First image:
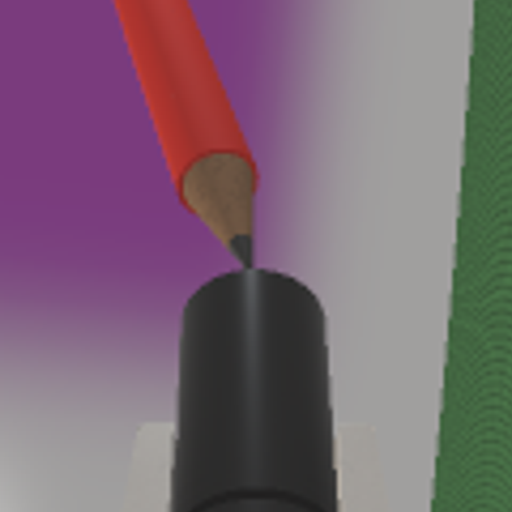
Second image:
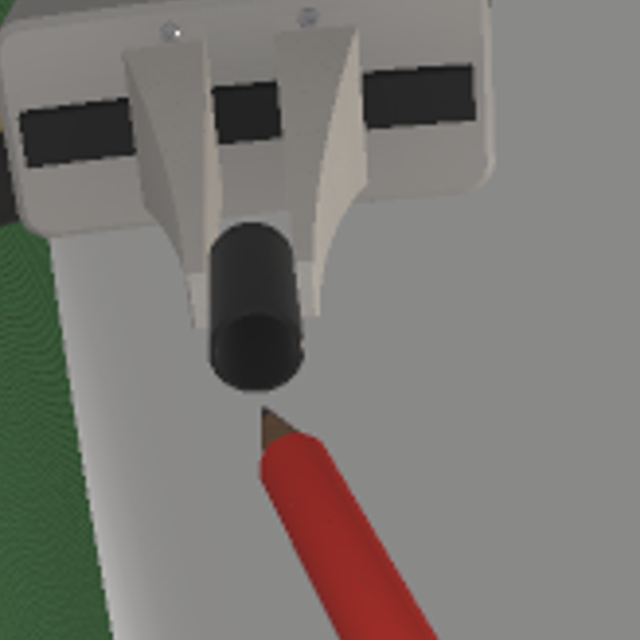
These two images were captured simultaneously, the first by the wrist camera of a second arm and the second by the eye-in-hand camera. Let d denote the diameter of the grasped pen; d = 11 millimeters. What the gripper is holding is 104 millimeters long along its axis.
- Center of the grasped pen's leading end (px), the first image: (248, 266)
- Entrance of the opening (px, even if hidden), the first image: (253, 324)
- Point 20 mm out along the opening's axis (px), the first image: (251, 220)
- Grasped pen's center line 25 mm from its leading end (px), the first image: (207, 156)
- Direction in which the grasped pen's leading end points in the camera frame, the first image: [0.22, 0.56, -0.80]
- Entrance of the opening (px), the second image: (256, 351)
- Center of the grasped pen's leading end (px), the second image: (263, 409)
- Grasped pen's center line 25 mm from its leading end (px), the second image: (306, 488)
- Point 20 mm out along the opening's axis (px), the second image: (260, 410)
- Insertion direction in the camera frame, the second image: [-0.16, -0.56, 0.81]
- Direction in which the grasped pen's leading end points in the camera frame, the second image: [-0.36, -0.53, 0.77]
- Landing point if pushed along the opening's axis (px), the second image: (260, 366)
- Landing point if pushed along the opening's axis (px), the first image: (249, 344)

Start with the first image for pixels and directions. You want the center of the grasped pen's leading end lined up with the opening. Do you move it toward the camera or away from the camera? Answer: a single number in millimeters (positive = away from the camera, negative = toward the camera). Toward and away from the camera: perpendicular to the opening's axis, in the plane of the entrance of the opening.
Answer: -3.0

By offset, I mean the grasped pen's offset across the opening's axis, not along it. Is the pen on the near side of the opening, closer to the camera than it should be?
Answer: No

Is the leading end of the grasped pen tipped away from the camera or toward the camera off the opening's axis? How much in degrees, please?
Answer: 0°

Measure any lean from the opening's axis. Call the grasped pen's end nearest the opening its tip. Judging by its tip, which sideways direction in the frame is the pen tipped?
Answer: Right

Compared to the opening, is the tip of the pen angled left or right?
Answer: Right.

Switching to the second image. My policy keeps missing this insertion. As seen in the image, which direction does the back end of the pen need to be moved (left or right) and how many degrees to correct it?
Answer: Left, 12 degrees

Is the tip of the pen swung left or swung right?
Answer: It's swung left.
